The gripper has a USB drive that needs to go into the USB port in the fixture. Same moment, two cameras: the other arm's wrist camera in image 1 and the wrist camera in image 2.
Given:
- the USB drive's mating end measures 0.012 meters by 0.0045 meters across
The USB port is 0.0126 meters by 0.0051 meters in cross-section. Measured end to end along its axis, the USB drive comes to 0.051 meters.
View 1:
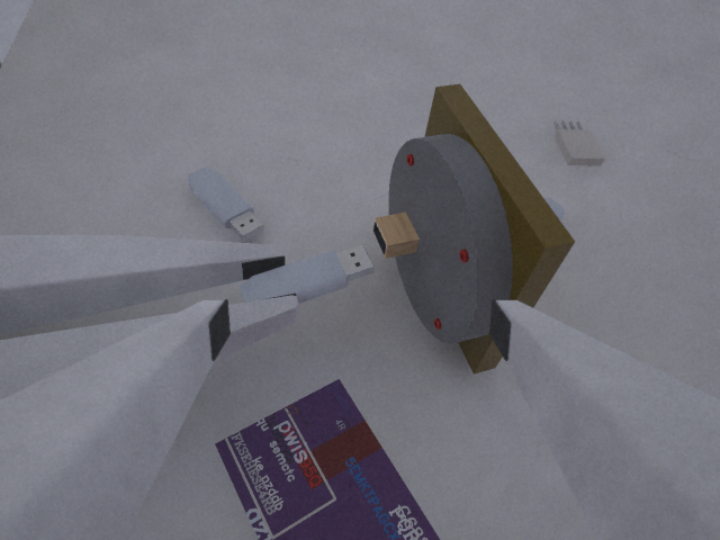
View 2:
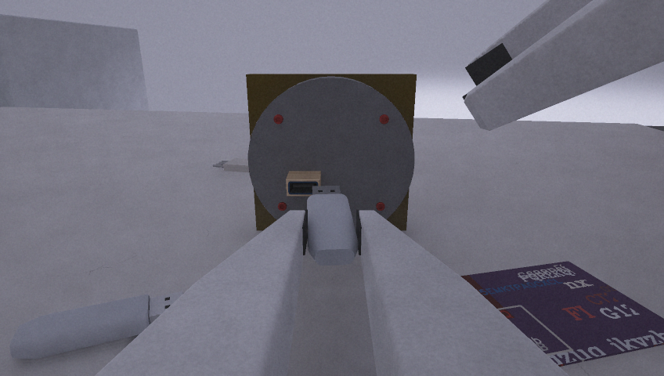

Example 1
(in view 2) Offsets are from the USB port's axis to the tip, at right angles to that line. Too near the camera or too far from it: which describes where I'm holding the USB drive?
Too near the camera.

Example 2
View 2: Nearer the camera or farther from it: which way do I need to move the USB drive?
Farther from it.

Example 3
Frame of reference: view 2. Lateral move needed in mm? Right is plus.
-10.3 mm

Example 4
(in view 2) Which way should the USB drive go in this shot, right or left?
It should go left.

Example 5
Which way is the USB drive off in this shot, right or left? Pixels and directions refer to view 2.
It's off to the right.

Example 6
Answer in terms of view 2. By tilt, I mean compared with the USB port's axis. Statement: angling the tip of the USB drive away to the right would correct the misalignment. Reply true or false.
true

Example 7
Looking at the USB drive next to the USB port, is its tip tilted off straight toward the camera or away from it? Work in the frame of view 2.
Its tip is tilted off toward the camera.

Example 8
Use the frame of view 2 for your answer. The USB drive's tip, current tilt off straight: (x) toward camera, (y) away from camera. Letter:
x
